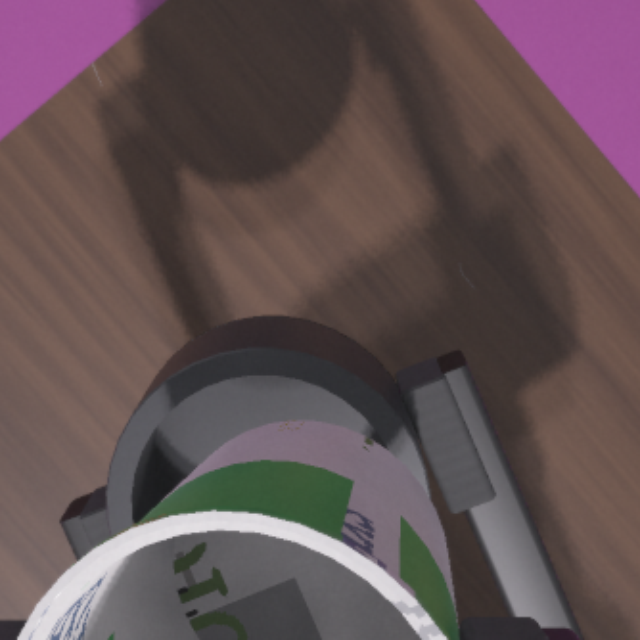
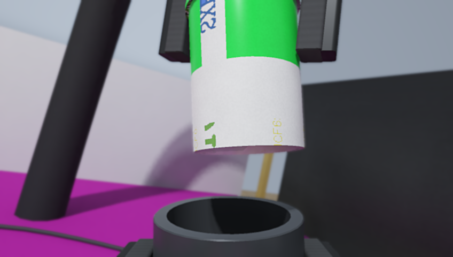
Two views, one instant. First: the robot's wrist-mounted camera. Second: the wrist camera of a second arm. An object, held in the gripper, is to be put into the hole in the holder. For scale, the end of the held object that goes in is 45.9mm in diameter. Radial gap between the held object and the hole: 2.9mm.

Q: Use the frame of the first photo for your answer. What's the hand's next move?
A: Tilt the object's rear end 6° right and 7° away from the camera, pivoting on its leading end. Move the object 7.8 mm left and 3.1 mm away from the camera. Then slide it straight in.
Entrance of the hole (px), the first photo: x=266, y=508
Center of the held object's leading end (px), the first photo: x=305, y=562
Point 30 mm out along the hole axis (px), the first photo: x=253, y=585
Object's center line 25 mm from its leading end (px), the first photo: x=284, y=621
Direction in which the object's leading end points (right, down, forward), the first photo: [0.19, 0.04, 0.98]
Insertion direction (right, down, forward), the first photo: [0.10, -0.09, 0.99]
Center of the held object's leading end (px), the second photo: x=248, y=150
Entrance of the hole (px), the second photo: x=228, y=212
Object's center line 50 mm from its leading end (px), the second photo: x=243, y=39
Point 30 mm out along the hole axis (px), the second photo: x=228, y=141
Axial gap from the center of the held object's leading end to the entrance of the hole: 26.0 mm
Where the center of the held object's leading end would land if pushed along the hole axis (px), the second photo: x=248, y=212
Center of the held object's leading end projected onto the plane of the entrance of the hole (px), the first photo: x=309, y=498
